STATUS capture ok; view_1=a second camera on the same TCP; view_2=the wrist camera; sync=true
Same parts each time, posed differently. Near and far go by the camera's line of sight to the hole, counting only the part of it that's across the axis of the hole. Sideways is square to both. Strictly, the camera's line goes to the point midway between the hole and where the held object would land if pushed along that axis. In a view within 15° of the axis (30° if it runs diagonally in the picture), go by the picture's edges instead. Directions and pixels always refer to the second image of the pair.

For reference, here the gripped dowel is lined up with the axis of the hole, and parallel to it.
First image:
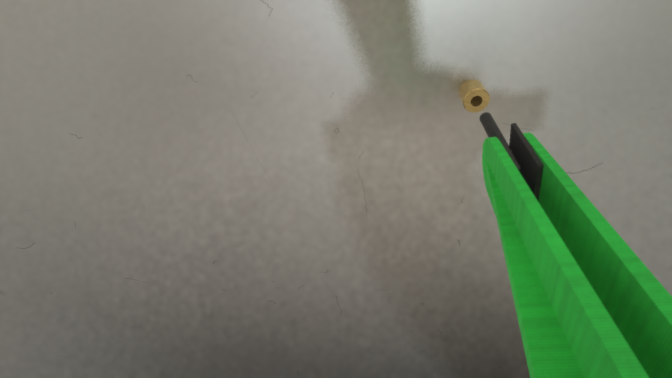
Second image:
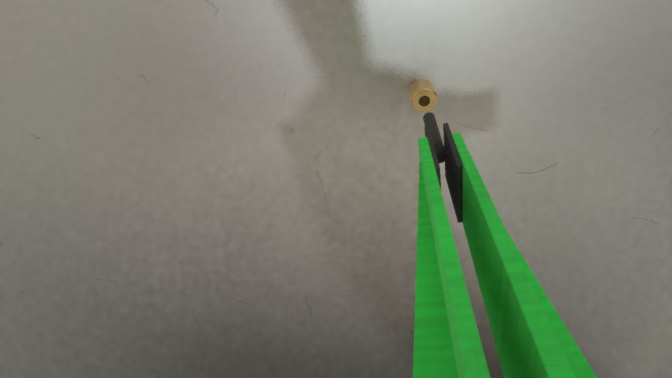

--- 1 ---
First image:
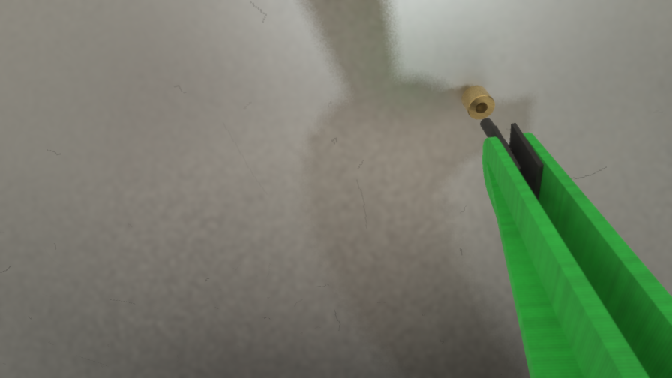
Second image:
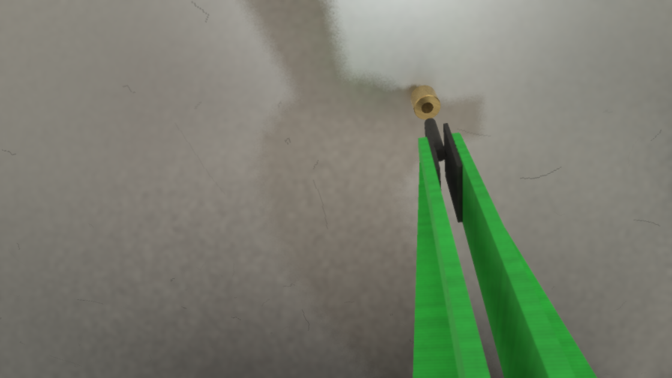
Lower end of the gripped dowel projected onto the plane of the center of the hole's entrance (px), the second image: (426, 114)
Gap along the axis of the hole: 9 mm

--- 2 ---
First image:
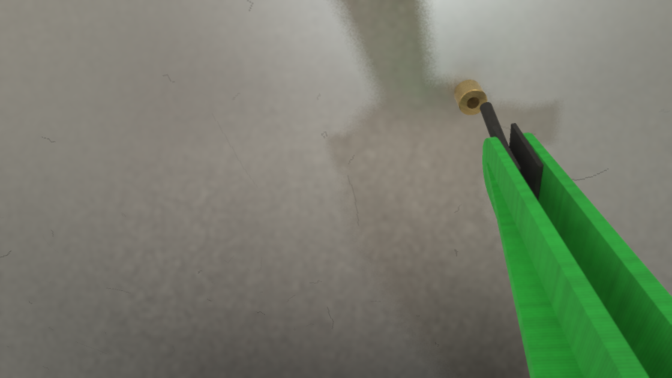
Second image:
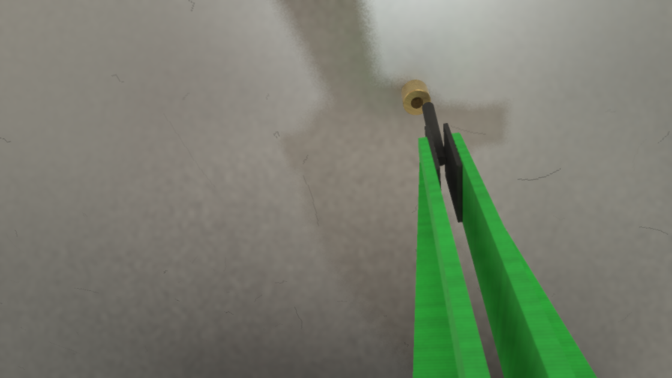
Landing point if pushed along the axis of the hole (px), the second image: (426, 101)
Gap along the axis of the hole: 5 mm

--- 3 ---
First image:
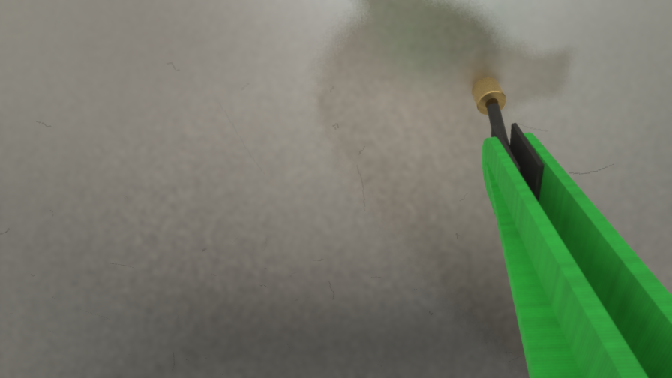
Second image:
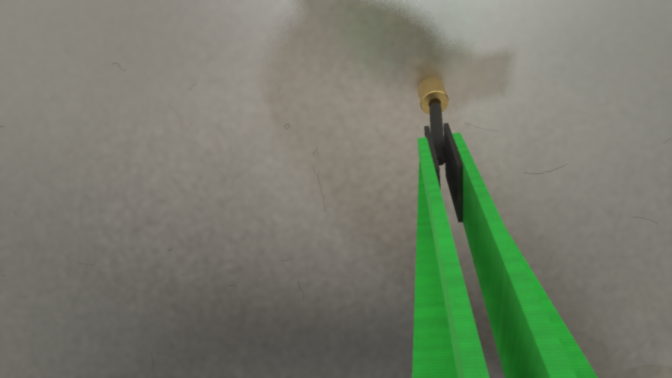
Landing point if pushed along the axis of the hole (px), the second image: (434, 103)
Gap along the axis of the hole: 3 mm
